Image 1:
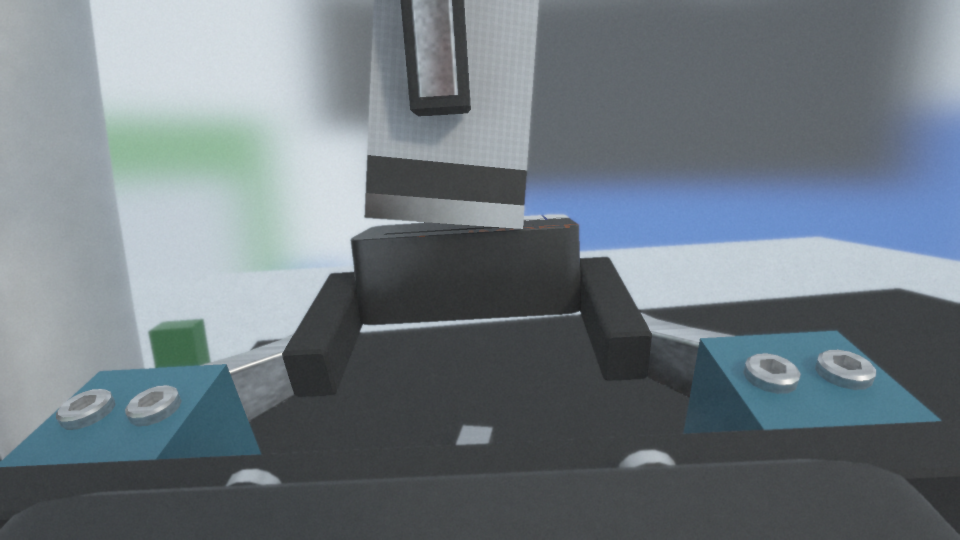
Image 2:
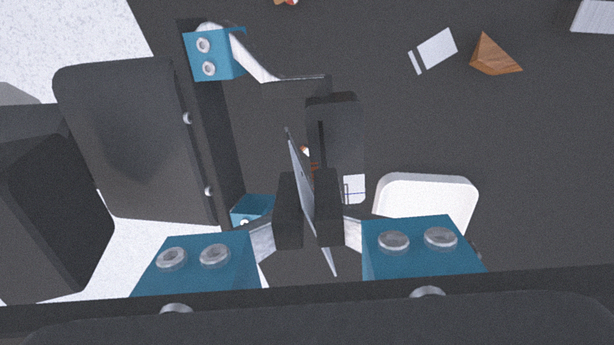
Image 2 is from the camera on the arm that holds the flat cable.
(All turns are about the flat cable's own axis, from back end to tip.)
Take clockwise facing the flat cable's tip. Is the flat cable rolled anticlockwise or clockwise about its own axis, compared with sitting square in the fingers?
Clockwise
